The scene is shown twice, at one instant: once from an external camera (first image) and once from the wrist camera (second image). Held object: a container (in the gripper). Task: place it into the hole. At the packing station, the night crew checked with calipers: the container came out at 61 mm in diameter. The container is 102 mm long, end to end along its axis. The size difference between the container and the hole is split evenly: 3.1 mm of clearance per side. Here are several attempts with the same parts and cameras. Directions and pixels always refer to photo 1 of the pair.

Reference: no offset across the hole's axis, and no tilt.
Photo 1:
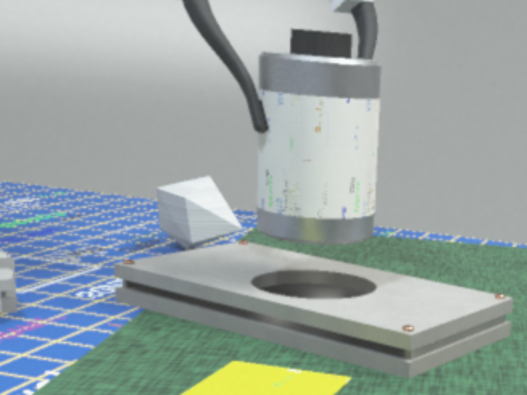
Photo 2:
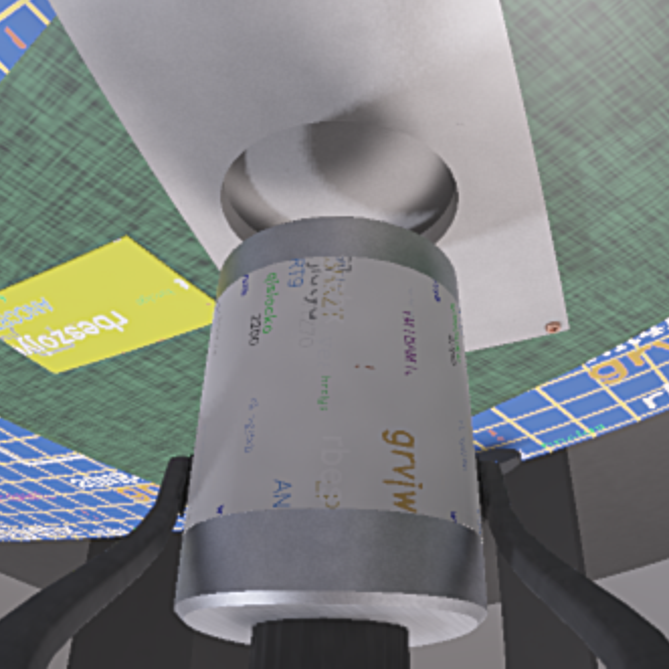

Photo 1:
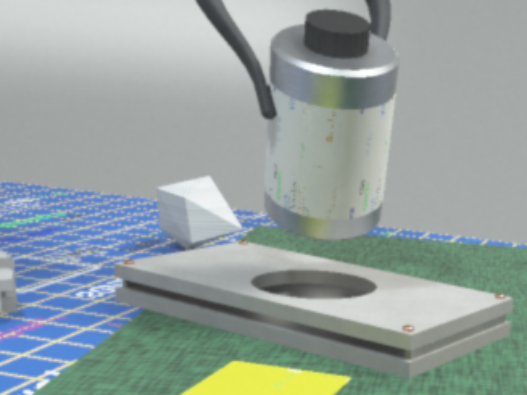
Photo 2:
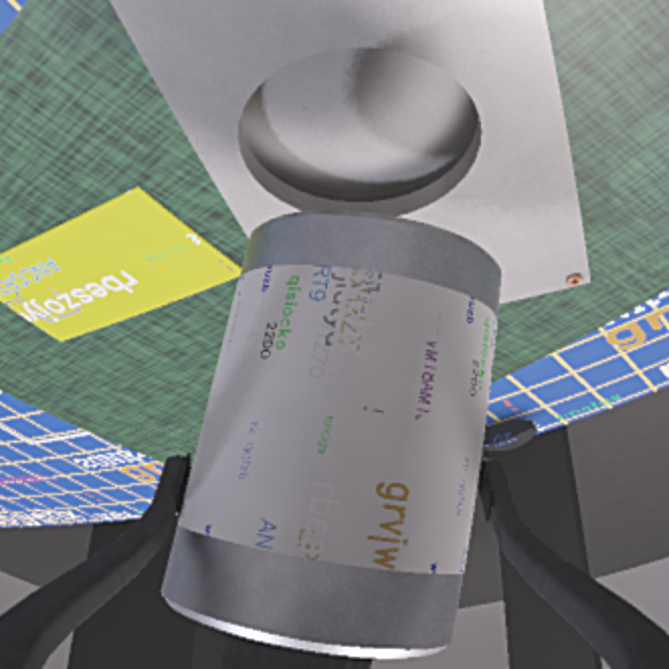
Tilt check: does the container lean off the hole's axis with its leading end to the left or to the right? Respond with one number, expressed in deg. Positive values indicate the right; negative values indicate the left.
-2
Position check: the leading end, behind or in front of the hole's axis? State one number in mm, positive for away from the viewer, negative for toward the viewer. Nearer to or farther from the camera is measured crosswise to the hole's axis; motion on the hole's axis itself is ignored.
1.2
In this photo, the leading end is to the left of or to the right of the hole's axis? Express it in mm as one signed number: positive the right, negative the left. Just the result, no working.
3.4
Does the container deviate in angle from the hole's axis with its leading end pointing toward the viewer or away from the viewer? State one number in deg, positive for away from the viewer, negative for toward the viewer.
20
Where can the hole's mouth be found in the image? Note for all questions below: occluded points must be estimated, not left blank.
(314, 283)
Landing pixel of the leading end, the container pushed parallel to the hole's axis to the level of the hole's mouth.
(320, 283)

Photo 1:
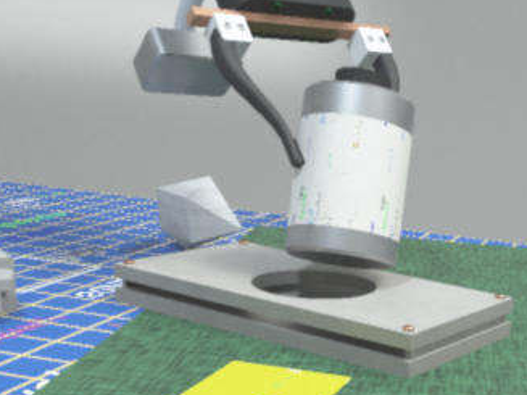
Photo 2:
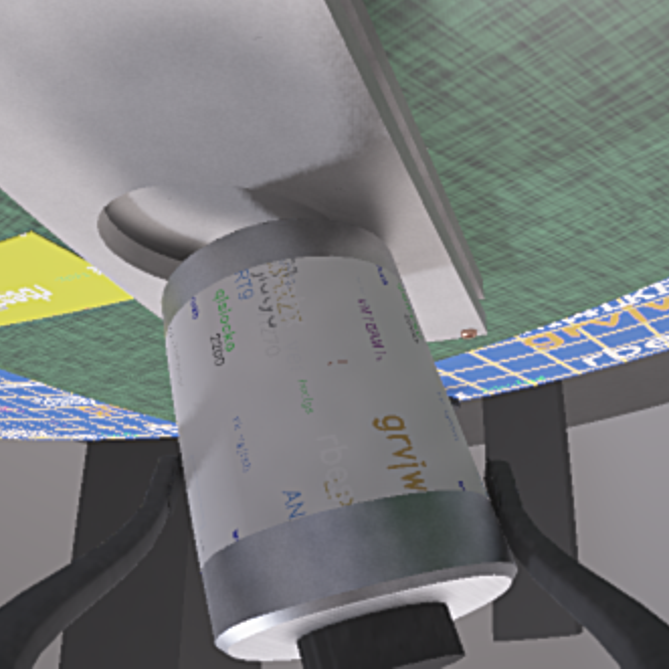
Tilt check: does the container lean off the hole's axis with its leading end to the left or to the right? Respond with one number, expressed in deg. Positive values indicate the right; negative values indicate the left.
-5
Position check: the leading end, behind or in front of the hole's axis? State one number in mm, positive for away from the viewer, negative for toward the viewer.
8.3
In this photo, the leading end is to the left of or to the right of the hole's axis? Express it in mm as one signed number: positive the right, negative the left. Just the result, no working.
13.4
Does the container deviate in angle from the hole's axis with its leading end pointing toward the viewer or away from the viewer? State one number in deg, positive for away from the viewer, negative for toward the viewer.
-19
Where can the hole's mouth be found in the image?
(314, 283)
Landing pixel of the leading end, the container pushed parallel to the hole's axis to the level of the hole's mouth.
(339, 281)

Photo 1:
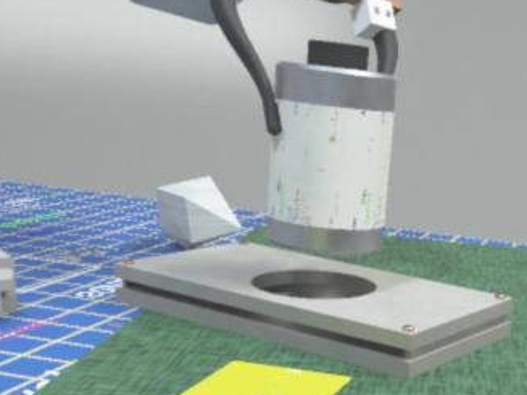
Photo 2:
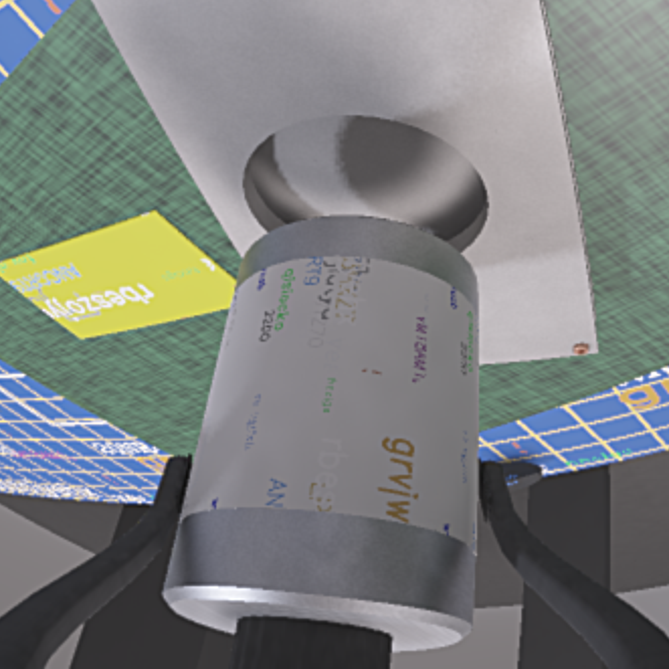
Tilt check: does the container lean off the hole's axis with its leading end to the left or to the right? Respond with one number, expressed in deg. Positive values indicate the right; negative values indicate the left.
-2
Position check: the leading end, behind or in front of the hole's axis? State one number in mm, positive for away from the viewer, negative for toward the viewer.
-3.6
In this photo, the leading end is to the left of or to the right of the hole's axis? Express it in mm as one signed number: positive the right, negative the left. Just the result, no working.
4.6
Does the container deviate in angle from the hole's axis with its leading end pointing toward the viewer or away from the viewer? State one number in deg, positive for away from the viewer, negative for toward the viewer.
-2
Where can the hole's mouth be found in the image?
(314, 283)
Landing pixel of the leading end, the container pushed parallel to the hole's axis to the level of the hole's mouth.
(323, 285)
